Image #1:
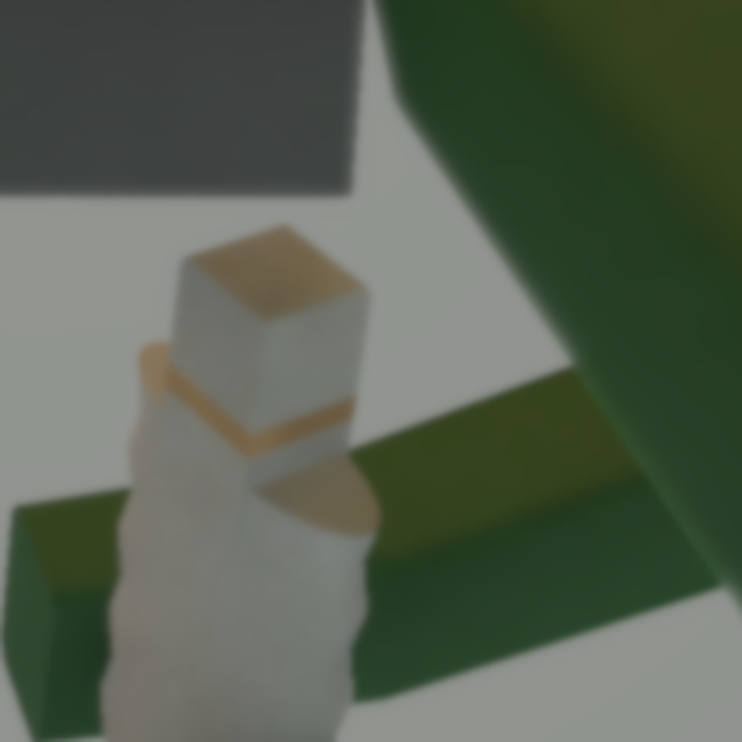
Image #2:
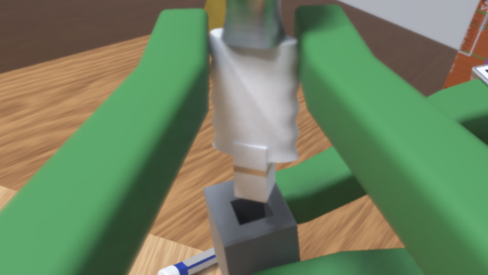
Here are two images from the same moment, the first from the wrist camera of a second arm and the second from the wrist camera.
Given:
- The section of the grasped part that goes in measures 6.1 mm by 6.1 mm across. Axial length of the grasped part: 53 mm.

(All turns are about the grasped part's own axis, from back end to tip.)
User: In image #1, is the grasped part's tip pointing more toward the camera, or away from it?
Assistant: Toward

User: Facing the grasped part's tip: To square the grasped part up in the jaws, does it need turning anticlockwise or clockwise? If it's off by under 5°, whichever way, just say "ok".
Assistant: Clockwise

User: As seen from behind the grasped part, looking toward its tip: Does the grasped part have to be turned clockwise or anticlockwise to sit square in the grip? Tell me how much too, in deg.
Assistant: Anticlockwise, 20°

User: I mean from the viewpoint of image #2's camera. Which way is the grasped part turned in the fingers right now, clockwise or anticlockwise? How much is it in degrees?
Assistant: Clockwise, 20°
